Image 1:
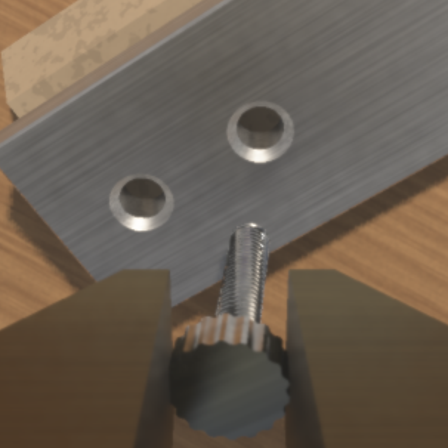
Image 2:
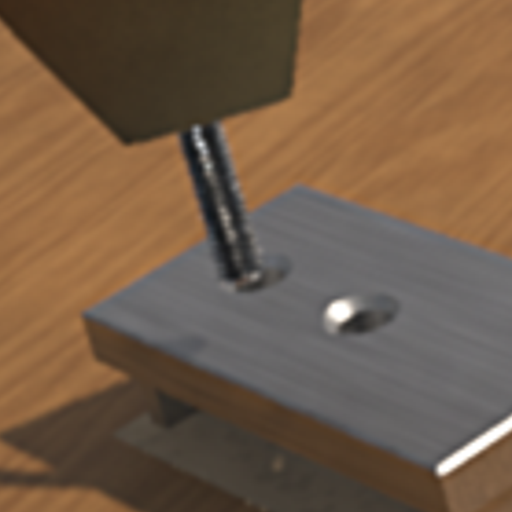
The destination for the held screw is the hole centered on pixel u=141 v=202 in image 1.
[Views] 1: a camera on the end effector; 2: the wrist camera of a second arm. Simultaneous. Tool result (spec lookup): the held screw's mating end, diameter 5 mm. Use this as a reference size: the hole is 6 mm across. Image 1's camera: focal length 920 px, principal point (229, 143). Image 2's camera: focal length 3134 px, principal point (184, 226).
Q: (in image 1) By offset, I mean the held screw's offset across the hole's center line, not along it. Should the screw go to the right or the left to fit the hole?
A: It should go to the left.
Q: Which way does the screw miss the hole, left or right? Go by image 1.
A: right
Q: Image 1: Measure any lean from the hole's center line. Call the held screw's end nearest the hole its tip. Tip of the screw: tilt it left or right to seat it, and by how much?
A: Left by 6°
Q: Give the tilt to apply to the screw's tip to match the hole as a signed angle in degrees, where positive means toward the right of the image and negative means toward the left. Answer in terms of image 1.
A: -6°
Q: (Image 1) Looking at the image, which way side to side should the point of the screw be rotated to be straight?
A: Left
